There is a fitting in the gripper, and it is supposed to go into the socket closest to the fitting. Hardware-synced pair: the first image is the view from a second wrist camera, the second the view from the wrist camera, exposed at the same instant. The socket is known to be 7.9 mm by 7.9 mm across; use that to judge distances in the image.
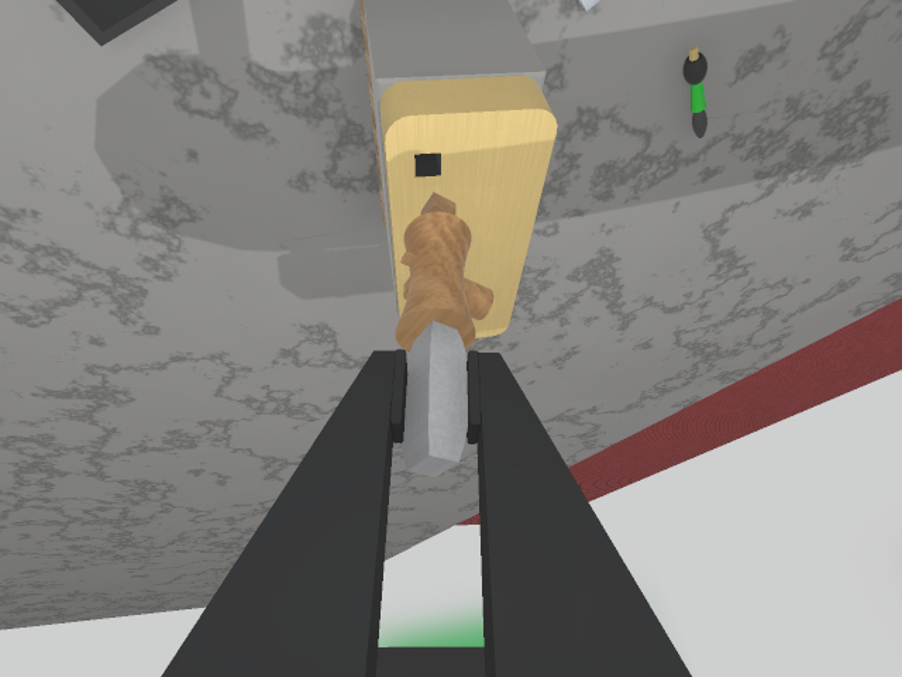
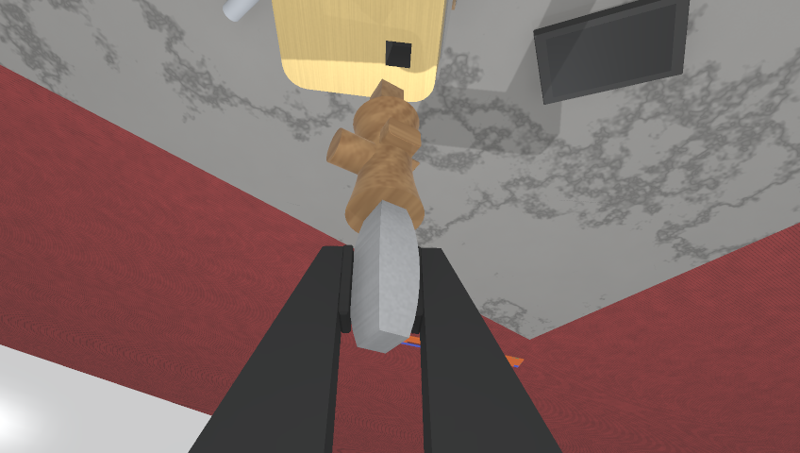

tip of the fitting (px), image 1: (438, 206)
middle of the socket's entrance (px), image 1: (428, 165)
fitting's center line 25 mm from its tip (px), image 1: (436, 270)
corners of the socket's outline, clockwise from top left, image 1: (414, 154), (441, 152), (440, 175), (415, 177)
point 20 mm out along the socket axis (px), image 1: (438, 210)
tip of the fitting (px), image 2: (386, 93)
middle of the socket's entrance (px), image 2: (398, 54)
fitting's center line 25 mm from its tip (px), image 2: (385, 154)
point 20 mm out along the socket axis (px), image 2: (387, 88)
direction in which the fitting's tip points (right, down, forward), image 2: [0.00, -0.79, 0.61]
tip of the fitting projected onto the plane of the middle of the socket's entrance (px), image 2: (397, 59)
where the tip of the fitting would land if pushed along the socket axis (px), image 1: (428, 161)
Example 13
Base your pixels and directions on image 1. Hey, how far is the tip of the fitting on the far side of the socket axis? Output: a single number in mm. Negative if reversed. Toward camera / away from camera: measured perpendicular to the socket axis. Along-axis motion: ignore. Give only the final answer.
-1.4
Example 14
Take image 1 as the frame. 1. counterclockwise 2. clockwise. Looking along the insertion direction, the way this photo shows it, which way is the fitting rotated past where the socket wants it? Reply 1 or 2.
2
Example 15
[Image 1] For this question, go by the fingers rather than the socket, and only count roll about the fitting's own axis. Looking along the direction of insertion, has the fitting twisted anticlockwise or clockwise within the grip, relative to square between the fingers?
clockwise
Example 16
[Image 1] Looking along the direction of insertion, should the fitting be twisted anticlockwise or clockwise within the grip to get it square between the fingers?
anticlockwise
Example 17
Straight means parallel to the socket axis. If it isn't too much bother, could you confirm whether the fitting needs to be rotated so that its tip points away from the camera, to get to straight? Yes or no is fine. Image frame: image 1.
No
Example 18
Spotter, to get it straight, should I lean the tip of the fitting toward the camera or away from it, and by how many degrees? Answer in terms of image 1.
Toward the camera, 5.3°
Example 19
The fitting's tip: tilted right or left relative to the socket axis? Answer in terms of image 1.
right
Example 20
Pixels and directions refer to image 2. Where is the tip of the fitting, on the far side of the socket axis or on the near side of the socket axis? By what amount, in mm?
far side, 1.4 mm
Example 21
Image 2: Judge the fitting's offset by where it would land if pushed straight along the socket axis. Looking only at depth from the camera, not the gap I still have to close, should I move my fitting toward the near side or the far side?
Toward the near side.
